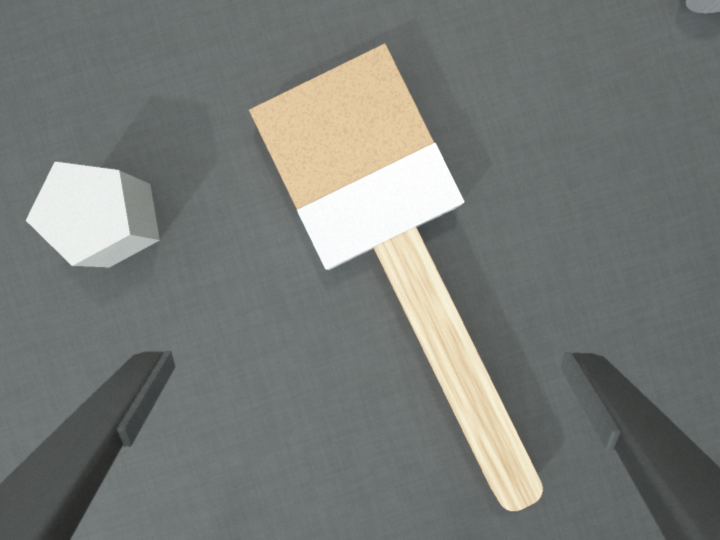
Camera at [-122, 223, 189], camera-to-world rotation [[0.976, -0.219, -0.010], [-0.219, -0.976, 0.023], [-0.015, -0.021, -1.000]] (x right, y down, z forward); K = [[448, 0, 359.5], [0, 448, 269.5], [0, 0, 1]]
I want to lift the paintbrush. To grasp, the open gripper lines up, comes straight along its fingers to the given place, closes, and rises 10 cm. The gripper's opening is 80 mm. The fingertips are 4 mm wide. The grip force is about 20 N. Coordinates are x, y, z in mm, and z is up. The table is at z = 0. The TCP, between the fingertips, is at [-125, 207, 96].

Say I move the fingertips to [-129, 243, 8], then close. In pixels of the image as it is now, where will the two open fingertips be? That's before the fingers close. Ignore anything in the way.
[239, 233] and [437, 233]

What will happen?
It's held firmly, and lifts cleanly.
